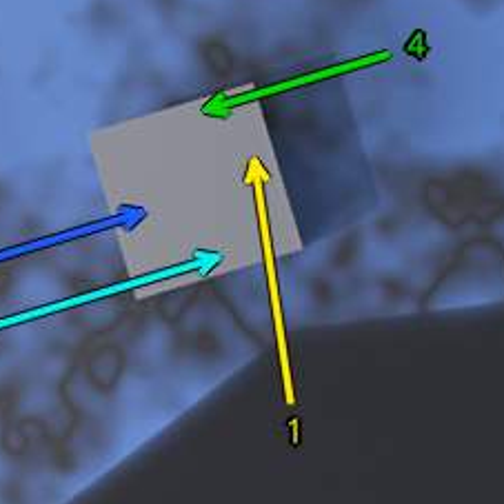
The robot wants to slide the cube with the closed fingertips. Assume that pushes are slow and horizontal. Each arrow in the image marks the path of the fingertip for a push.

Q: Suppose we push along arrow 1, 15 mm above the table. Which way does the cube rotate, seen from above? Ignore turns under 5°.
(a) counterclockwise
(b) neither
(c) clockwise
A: a
